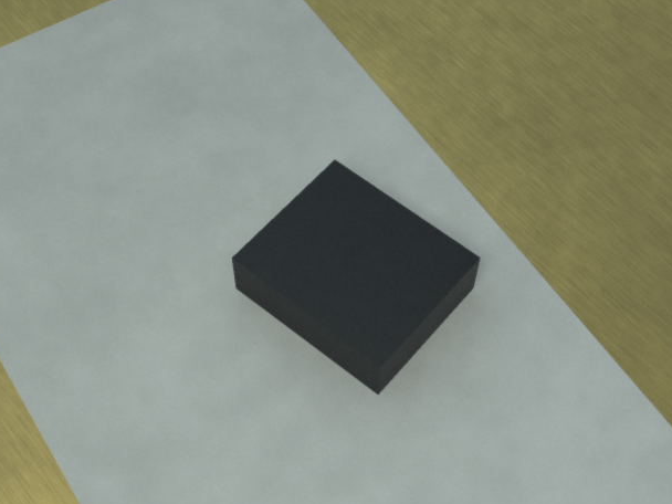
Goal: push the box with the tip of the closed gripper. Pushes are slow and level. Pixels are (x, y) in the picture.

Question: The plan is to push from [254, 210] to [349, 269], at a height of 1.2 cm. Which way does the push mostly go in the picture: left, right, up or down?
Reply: right

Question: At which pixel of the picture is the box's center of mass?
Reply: [355, 273]

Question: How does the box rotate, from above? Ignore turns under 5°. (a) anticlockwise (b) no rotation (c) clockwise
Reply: b
